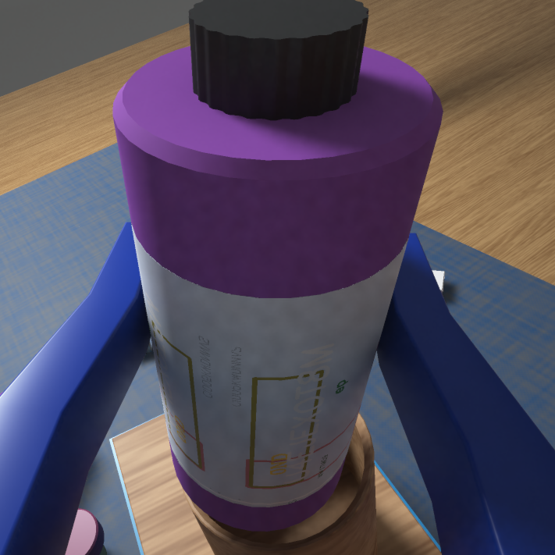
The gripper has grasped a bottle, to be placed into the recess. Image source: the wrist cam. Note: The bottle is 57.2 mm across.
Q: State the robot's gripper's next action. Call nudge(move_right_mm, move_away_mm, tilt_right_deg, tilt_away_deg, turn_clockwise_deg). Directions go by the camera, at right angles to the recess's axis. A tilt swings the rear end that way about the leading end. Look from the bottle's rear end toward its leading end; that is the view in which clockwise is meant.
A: nudge(5.1, 1.3, -10, 5, 0)
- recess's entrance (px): (272, 449)
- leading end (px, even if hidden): (256, 445)
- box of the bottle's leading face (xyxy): [178, 381, 335, 527]
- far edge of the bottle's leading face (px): (240, 382)
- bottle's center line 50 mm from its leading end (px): (260, 351)
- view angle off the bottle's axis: 29°
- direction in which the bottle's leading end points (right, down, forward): [0.03, 0.74, 0.67]
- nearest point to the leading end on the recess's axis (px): (269, 438)
